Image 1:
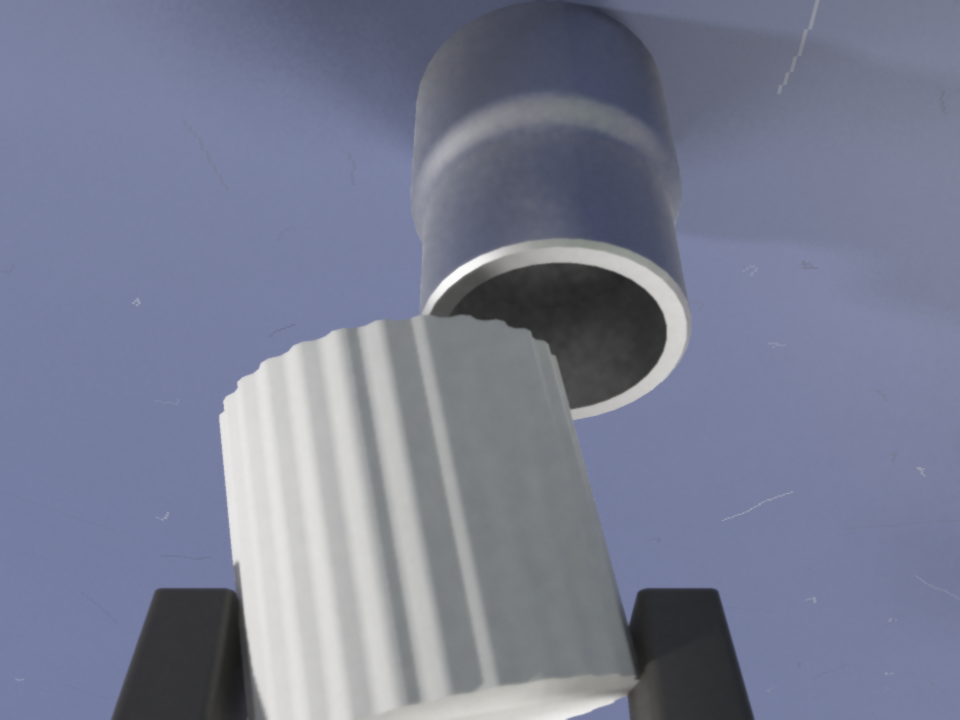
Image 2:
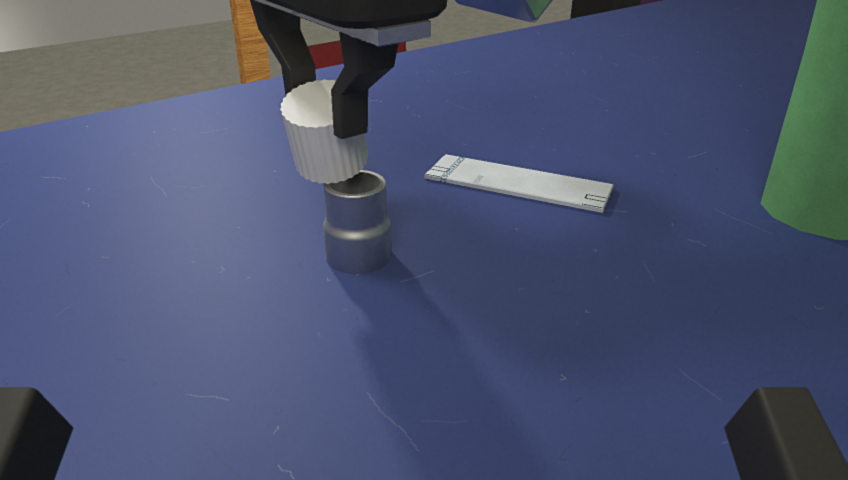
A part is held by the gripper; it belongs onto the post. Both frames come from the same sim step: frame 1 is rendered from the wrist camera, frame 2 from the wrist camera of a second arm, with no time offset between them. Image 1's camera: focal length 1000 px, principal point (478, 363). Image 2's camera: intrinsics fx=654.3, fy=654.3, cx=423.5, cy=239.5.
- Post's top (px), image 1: (554, 343)
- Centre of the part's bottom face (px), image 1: (393, 403)
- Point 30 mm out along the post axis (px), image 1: (572, 615)
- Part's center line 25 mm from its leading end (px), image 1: (439, 655)
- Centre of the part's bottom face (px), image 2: (331, 158)
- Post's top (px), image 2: (354, 182)
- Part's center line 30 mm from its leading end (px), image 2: (320, 104)
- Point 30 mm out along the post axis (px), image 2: (351, 118)
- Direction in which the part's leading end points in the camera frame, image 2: [0.05, 0.67, 0.74]
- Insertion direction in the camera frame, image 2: [-0.01, 0.86, 0.51]
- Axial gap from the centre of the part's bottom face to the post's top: 6.3 mm
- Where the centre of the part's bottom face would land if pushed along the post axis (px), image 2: (332, 171)
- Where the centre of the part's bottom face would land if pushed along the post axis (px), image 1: (396, 355)
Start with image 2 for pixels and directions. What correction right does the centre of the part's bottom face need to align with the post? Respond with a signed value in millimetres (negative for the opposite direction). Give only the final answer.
9.7
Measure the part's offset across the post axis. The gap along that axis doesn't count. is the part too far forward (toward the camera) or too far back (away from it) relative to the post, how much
too far back, 13.1 mm
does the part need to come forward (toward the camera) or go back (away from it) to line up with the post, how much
forward, 13.1 mm
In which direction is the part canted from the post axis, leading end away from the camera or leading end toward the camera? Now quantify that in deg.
Away, 17°
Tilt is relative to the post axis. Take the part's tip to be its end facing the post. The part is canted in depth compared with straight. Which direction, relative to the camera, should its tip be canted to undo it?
Toward the camera
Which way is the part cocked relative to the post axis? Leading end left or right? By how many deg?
Right, 5°
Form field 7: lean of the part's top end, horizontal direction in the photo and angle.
Left, 5°
